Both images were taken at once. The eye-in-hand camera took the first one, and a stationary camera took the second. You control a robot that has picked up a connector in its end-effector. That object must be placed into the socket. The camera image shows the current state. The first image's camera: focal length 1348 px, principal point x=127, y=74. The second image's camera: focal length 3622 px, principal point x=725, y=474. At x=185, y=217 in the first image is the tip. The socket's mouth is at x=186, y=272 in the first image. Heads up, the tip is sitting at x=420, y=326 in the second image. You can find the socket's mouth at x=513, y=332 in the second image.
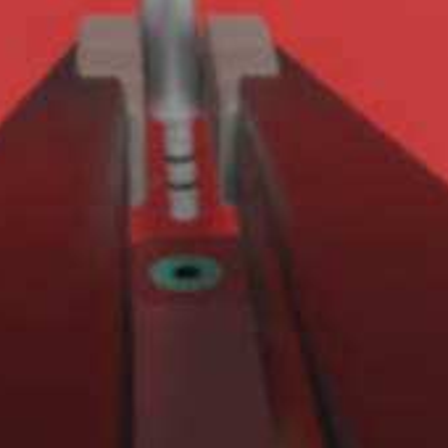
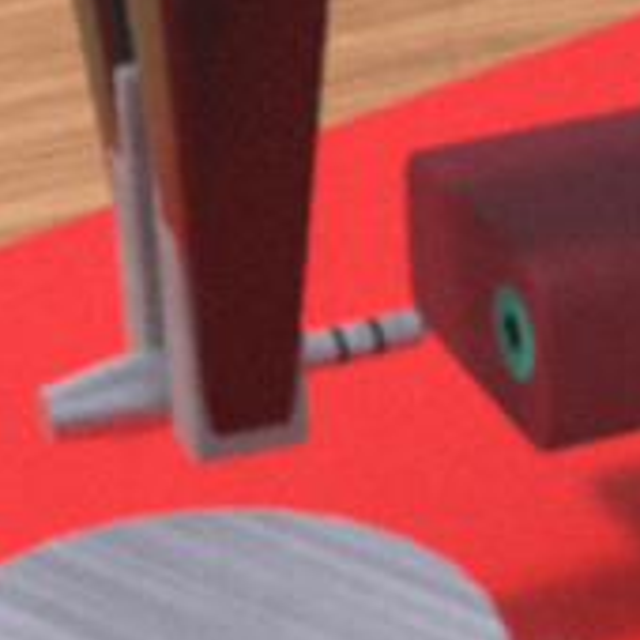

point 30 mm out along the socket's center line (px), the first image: x=178, y=44
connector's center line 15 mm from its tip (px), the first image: x=175, y=101
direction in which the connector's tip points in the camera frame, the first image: [0.09, 0.94, 0.33]
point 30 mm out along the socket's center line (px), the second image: x=198, y=401
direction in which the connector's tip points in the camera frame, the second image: [0.88, -0.24, 0.42]
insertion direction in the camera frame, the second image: [0.90, -0.22, 0.38]
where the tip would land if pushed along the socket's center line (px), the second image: x=512, y=305
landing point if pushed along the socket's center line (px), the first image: x=187, y=283
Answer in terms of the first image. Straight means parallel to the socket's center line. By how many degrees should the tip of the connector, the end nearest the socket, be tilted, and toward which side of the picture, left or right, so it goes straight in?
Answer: 3° to the left
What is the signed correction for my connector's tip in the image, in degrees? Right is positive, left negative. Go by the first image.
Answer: -3°
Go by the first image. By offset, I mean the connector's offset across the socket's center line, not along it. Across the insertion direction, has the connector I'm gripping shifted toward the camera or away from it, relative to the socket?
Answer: It has shifted toward the camera.
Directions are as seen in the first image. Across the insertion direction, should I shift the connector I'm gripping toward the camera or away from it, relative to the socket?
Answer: I should shift it away from the camera.
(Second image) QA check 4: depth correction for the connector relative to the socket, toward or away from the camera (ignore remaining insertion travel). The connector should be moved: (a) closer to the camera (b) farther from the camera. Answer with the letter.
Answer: b
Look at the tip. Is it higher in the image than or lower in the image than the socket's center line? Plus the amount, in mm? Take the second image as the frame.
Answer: 2.3 mm higher
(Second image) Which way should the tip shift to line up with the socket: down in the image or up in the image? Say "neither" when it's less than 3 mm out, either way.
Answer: neither
